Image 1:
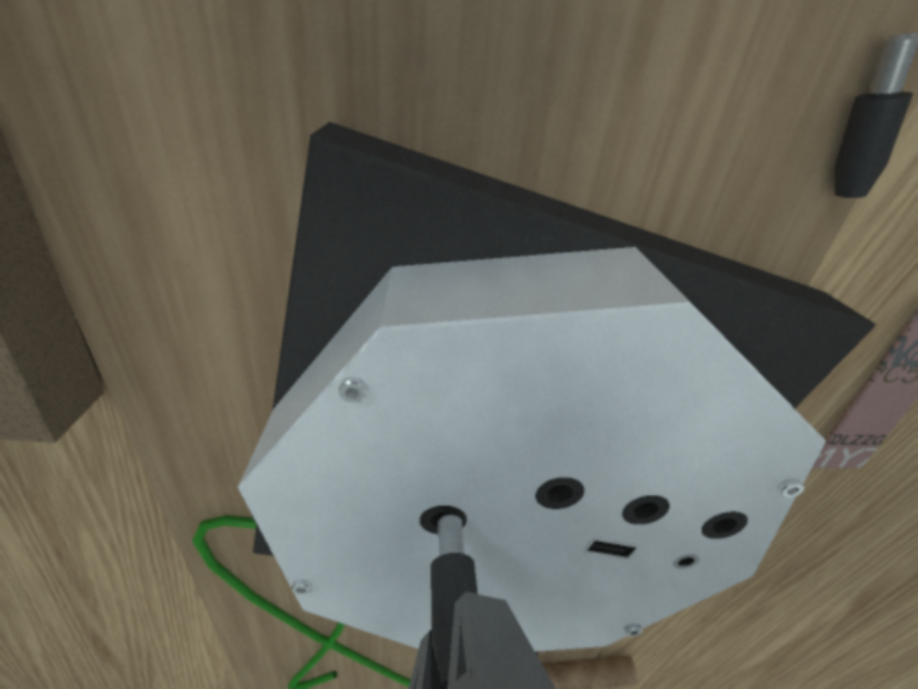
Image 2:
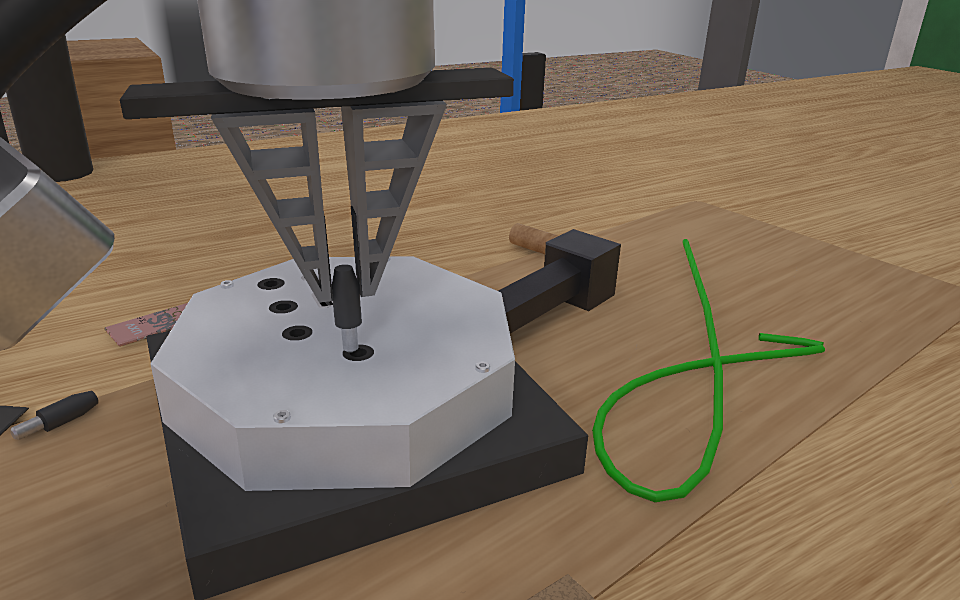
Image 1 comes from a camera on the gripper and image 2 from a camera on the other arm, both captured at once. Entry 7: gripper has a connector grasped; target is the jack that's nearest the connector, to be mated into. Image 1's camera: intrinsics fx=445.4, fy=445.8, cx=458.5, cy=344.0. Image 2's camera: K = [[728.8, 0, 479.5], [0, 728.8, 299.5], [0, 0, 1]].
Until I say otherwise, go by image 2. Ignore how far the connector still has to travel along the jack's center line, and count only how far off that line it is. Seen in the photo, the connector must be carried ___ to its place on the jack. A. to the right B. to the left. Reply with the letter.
A

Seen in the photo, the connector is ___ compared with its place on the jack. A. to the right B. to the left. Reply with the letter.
B

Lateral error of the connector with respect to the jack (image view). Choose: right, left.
Left
